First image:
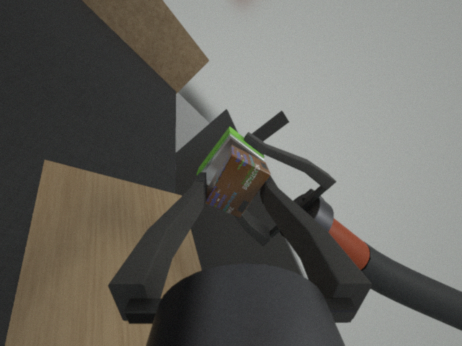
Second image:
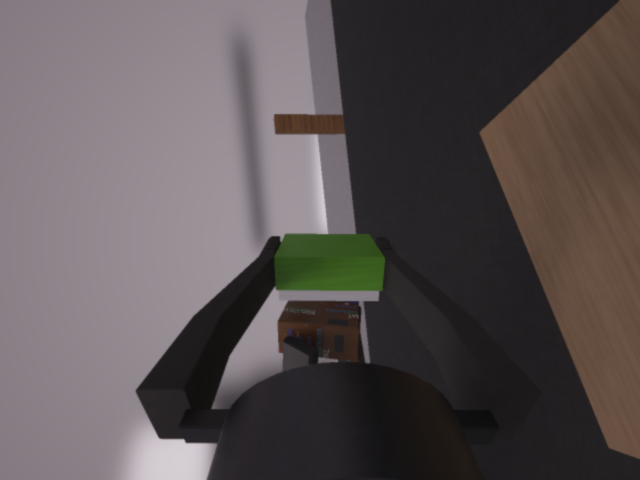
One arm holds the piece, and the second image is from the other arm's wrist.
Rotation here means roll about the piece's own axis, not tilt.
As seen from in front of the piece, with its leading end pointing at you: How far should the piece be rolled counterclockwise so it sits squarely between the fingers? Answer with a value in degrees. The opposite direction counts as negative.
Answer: -27
